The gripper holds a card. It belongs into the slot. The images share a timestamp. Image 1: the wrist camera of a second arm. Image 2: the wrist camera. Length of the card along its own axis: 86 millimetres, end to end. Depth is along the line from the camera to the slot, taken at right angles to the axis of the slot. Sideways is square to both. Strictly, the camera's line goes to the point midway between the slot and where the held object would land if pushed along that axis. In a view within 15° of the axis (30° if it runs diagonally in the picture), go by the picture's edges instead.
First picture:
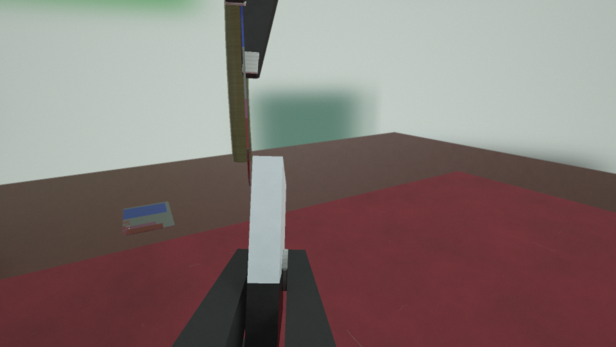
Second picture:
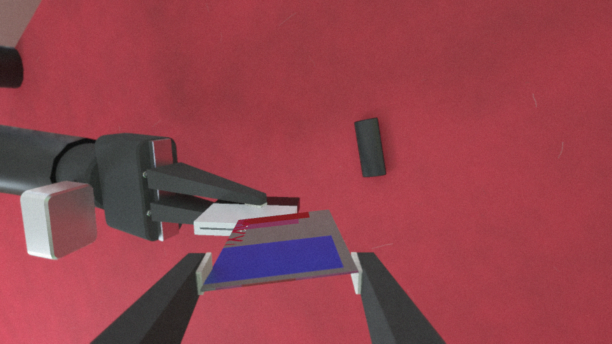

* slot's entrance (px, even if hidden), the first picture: (273, 173)
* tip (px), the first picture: (248, 170)
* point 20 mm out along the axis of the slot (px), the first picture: (275, 123)
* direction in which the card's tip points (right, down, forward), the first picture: [0.09, 0.95, -0.29]
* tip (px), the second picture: (283, 215)
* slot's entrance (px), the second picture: (241, 229)
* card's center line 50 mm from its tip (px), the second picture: (282, 244)
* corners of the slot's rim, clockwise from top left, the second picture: (201, 227), (283, 230), (283, 232), (201, 229)
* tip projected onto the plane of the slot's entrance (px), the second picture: (285, 211)
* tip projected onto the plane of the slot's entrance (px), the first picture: (248, 182)
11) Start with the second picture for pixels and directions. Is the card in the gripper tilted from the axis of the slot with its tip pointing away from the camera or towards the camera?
away
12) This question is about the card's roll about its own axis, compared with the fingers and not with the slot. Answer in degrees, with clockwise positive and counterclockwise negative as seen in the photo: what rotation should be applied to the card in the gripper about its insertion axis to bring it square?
+6.1°
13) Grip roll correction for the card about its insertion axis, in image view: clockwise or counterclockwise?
clockwise
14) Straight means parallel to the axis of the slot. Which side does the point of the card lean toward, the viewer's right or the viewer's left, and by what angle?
The viewer's left, 3.9°
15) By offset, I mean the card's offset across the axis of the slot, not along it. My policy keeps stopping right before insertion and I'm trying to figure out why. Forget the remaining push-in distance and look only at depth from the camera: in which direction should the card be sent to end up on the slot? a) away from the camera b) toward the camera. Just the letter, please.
a
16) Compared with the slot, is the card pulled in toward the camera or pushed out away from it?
Pulled in
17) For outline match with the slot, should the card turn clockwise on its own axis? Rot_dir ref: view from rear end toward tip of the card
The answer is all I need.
yes
